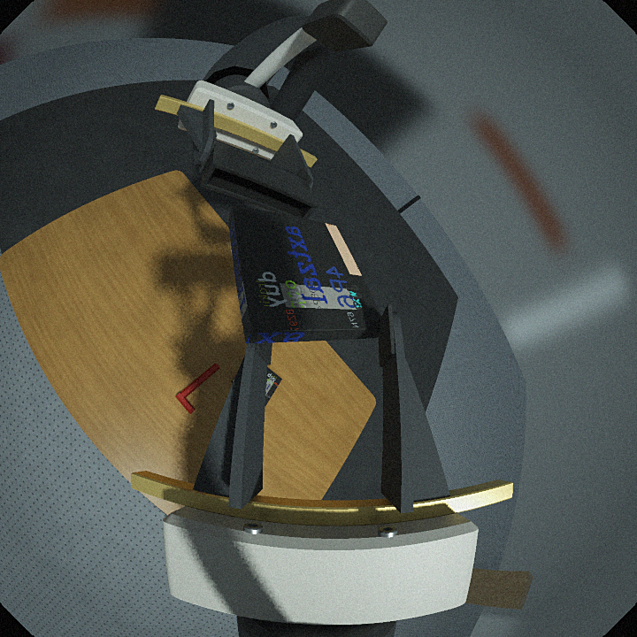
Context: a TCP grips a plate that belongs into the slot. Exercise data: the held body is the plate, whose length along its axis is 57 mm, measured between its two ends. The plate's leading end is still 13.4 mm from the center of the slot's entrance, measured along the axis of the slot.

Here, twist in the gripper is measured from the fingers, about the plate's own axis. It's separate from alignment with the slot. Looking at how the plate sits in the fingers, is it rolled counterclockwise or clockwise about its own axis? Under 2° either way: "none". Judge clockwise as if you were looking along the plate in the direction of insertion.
clockwise
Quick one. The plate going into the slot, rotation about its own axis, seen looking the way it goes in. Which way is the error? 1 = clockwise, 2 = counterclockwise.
2
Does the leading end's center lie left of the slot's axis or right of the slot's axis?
right
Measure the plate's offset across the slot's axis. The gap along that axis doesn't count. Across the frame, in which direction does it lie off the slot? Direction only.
right
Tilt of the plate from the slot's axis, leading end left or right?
left
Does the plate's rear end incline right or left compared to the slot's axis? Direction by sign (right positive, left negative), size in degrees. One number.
+2
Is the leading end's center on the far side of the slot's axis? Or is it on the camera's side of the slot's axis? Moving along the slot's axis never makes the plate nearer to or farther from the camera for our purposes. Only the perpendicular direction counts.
far side
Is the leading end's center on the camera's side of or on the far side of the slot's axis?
far side
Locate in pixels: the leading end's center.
(285, 221)
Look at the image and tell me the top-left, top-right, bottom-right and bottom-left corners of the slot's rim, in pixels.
(215, 168), (311, 208), (302, 219), (207, 184)
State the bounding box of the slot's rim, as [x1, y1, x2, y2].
[207, 168, 311, 219]
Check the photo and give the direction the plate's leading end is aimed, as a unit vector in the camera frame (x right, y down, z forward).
[-0.29, -0.83, 0.47]
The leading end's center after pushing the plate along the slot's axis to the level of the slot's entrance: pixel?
(280, 203)
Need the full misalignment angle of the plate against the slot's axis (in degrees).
2°
